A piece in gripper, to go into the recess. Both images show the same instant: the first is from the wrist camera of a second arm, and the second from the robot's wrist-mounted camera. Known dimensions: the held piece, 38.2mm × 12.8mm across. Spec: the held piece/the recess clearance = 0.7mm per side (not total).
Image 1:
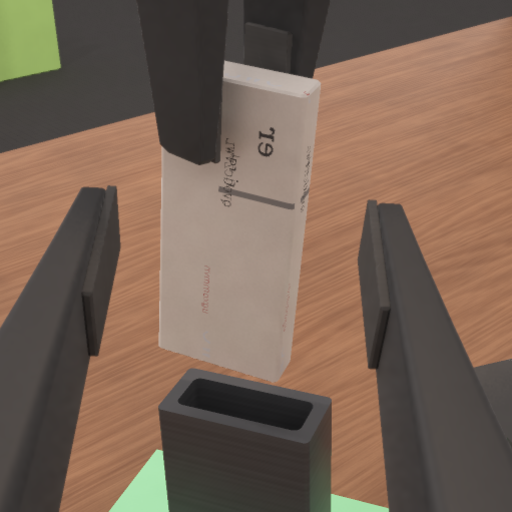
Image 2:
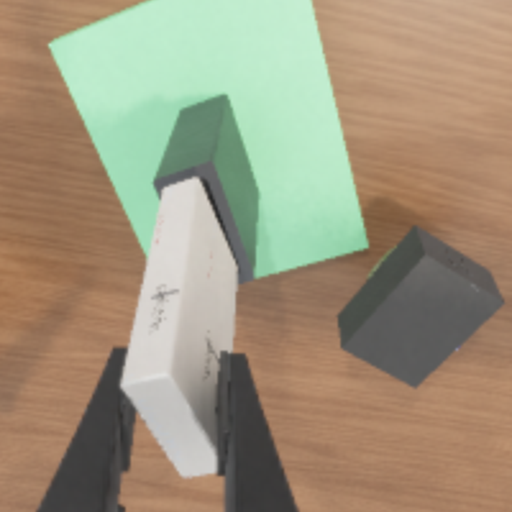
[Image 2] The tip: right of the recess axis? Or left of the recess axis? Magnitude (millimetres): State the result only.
Left, 1.5 mm
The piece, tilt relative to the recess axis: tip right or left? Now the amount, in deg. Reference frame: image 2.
Left, 2°
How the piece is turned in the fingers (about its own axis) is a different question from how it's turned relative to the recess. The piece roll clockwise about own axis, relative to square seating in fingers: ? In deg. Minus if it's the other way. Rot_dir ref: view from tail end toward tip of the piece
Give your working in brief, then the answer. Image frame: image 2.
Across its tip, its midline runs from (186, 235) to (217, 225)
Square in the fingers, that would run from (185, 228) to (219, 232)
So it's rolled about 25° counterclockwise
So: -25
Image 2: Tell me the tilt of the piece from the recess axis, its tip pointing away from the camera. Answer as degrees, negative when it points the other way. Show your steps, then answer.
Tip at (202, 230)
50 mm back along its center line: (189, 329)
If it were straight, that would be at (185, 311)
The difference has a component of 16.9 px farther from the camera
At about 2.94 px/mm, that's 16.9 / 2.94 = 5.7 mm
Its tail end leans asin(5.7 / 50) = 7° that way, so its tip points closer to the camera
So: -7
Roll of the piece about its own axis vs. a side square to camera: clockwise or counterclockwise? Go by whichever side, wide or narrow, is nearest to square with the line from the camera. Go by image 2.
Counterclockwise
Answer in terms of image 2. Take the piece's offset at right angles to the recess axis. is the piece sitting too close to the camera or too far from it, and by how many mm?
too close to the camera, 7.6 mm
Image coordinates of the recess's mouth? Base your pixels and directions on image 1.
(245, 403)
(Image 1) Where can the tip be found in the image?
(224, 354)
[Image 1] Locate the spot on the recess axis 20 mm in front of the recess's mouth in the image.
(242, 347)
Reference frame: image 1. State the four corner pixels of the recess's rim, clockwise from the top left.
(196, 377), (315, 403), (299, 432), (175, 403)
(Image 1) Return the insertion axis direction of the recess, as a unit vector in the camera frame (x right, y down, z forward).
[0.02, 0.89, 0.45]
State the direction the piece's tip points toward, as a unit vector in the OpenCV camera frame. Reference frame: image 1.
[-0.08, 0.86, 0.51]
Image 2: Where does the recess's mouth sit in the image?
(205, 232)
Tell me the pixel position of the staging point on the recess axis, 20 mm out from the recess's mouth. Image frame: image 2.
(200, 259)
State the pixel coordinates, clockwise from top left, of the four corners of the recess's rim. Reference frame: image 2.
(167, 188), (205, 175), (241, 273), (206, 283)
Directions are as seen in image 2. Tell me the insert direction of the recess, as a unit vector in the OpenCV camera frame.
[0.09, -0.63, 0.77]
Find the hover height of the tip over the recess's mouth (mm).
14.3 mm
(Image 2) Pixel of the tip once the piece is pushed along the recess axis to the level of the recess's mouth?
(205, 212)
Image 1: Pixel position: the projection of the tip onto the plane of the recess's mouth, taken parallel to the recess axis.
(226, 393)
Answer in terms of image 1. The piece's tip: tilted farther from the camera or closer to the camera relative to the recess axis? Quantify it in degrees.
Farther, 4°
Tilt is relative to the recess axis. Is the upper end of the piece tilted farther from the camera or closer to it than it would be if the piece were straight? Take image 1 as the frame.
closer
